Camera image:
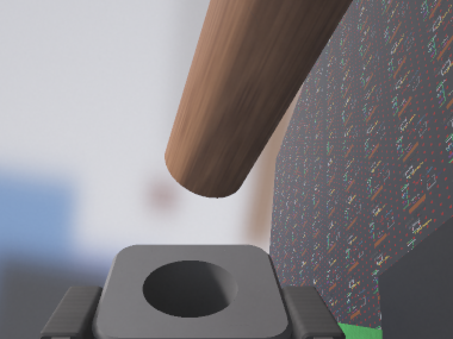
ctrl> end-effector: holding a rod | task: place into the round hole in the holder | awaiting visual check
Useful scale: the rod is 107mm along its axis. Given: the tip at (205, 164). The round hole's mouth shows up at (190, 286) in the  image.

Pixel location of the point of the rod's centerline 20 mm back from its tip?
(241, 82)
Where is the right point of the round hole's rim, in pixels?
(237, 286)
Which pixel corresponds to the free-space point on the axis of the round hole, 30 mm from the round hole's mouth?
(189, 157)
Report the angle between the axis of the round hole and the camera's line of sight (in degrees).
53
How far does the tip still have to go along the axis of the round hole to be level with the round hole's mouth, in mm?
24.6 mm
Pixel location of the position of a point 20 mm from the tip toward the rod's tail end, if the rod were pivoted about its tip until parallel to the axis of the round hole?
(207, 59)
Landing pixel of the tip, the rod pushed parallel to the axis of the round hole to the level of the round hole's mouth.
(203, 258)
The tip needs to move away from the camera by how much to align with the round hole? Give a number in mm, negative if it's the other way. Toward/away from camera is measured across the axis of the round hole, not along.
-12.2
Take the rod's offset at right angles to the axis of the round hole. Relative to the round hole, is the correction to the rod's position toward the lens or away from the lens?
Toward the lens
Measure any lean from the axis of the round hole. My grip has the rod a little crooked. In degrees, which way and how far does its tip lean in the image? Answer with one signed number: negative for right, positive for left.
17°
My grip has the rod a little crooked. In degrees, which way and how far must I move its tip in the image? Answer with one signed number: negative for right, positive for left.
-17°
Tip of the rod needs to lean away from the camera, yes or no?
No
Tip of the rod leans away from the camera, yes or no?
Yes
